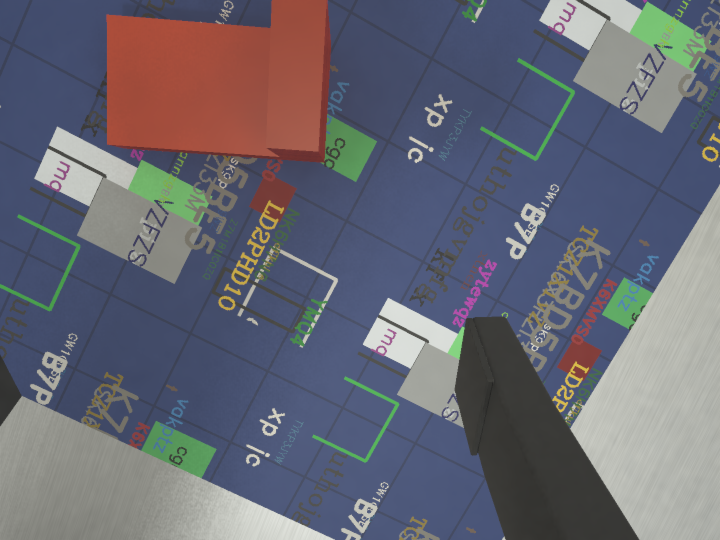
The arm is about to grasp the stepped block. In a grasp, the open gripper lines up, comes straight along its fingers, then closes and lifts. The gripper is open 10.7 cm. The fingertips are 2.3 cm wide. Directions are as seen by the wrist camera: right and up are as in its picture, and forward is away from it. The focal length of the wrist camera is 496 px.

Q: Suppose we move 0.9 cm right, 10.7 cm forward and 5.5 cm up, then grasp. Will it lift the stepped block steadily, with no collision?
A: No

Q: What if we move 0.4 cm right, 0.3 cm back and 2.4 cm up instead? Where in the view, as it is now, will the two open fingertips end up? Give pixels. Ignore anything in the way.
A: (10, 258) and (478, 255)

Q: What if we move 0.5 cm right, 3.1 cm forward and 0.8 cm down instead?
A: (95, 368) and (454, 364)

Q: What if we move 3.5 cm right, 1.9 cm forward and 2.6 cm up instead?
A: (184, 250) and (571, 248)

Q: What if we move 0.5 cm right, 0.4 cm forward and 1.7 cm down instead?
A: (35, 429) and (475, 421)
